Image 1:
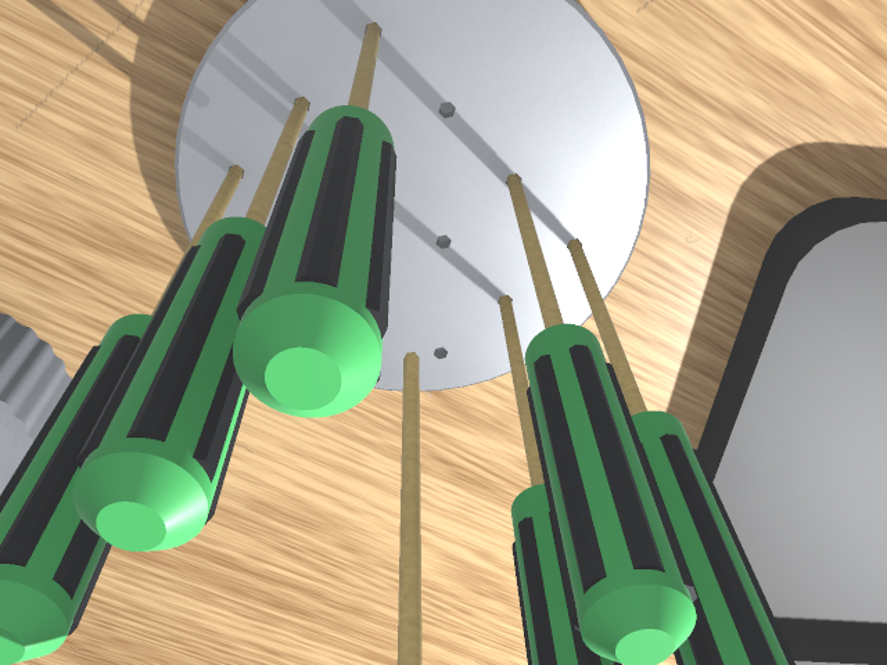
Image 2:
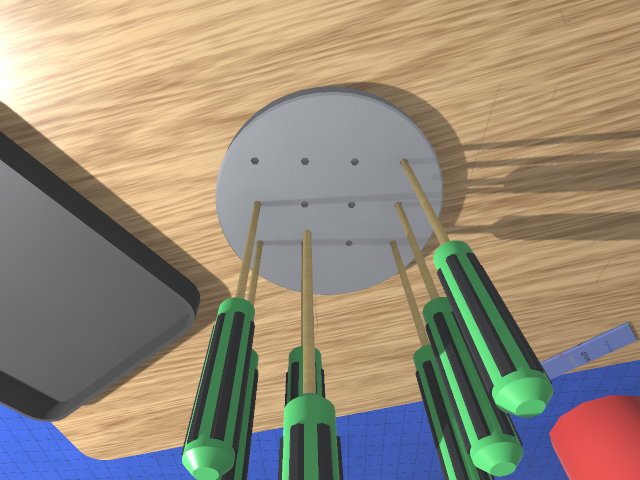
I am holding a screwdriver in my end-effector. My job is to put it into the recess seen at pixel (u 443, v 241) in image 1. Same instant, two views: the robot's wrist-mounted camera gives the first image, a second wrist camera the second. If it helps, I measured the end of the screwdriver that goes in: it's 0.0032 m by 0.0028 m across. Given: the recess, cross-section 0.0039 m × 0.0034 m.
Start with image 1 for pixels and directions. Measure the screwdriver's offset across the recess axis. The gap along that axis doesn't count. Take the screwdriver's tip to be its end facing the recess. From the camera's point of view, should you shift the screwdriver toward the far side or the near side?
The near side
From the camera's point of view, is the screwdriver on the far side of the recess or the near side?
The far side
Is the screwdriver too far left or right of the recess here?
left
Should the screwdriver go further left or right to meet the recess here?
right
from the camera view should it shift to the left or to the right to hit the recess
to the right
